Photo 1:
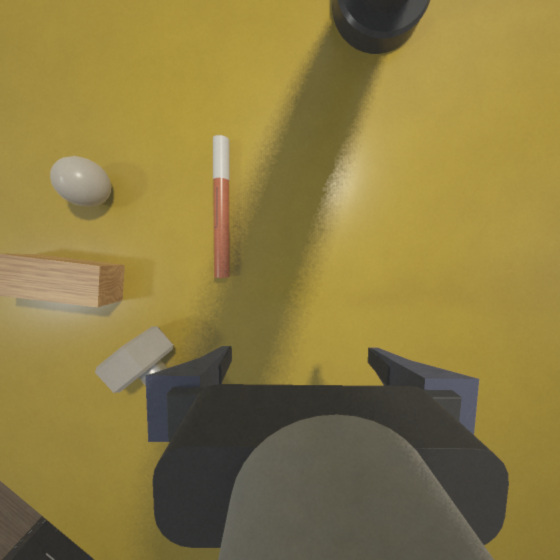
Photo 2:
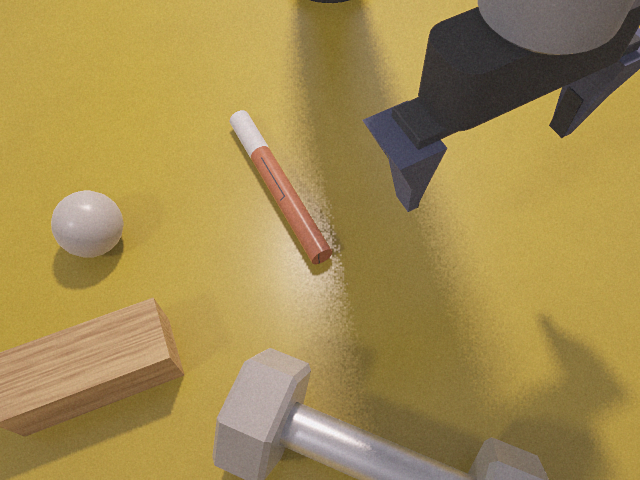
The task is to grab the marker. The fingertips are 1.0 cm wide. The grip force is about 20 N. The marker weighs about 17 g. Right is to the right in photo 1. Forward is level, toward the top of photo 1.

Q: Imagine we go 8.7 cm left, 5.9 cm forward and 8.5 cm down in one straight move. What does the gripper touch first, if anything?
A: Nothing
